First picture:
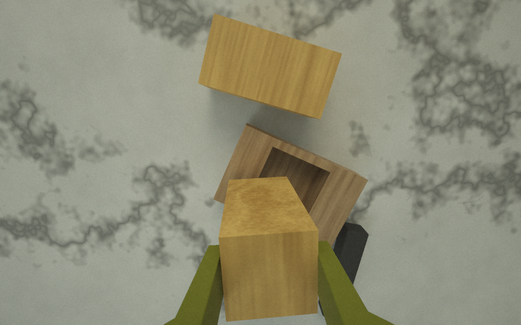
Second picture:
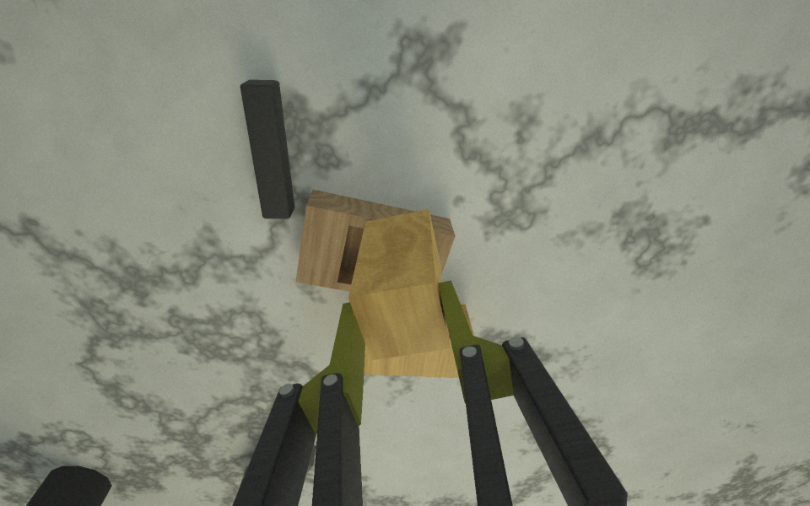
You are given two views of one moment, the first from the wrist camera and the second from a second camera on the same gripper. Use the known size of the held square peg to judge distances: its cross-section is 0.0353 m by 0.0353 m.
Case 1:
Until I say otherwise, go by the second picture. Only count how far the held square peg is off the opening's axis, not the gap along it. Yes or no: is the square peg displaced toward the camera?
Yes
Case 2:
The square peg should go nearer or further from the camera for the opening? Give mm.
Further, 13.4 mm.
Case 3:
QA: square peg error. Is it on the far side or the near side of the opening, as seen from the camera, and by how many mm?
Near side, 13.4 mm
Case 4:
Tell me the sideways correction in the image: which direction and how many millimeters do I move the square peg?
Left, 16.2 mm
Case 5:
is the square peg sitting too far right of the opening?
yes
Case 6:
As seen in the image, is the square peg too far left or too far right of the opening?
Too far right
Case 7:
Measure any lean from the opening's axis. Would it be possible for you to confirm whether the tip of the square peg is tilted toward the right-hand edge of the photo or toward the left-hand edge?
It is tilted toward the right-hand edge.
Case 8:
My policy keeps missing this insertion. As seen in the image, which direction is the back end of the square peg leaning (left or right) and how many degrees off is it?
Left, 3 degrees
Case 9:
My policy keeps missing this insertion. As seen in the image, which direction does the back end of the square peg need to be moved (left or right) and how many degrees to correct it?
Right, 3 degrees
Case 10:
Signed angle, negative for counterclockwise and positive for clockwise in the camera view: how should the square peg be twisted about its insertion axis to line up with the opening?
27°
